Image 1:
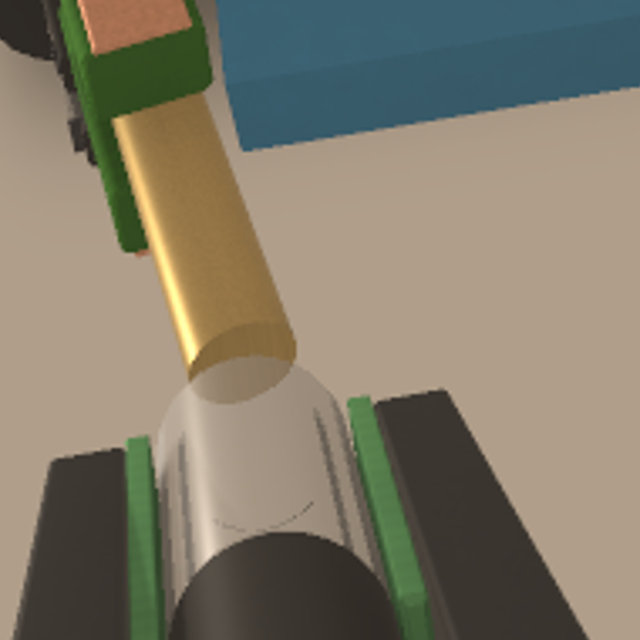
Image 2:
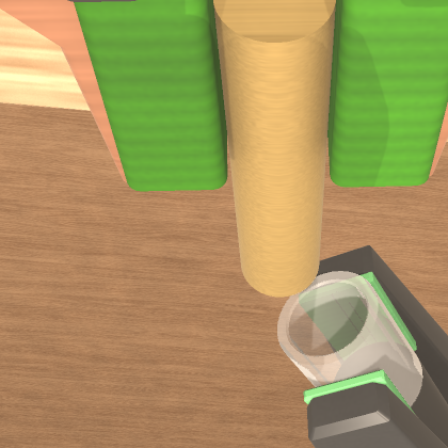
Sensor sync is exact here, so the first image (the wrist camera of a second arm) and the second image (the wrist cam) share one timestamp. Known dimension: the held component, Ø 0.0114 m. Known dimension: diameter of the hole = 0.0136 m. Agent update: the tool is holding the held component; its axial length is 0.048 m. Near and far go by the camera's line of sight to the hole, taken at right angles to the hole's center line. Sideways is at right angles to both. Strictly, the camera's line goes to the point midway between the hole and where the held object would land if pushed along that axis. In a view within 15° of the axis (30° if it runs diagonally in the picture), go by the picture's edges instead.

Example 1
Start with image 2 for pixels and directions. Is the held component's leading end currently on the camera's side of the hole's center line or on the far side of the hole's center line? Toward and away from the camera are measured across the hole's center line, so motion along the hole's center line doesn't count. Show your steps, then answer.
Image 2: tip at (280, 262), hole at (326, 317)
Image 1: tip at (243, 363), hole at (253, 452)
Let g be the gap along the axis, d the offset away from image 2's camera, and s the offset to the right in image 2
s ≈ -0.6 mm
In image 2 it looks 10.4 mm out along the axis: 0.65 g + 0.76 d = 10.4
In image 1 it looks 7.6 mm out along the axis: 0.54 g - 0.37 d + 0.75 s = 7.6
Solving: g = 15.3 mm, d = 0.6 mm
So: Far side
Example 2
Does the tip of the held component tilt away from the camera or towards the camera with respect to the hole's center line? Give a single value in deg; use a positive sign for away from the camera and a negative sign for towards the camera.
20
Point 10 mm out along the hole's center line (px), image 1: (243, 387)
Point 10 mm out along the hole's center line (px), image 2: (300, 282)
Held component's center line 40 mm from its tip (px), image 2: (275, 60)
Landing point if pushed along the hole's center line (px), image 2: (321, 316)
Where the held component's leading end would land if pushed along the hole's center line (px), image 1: (258, 460)
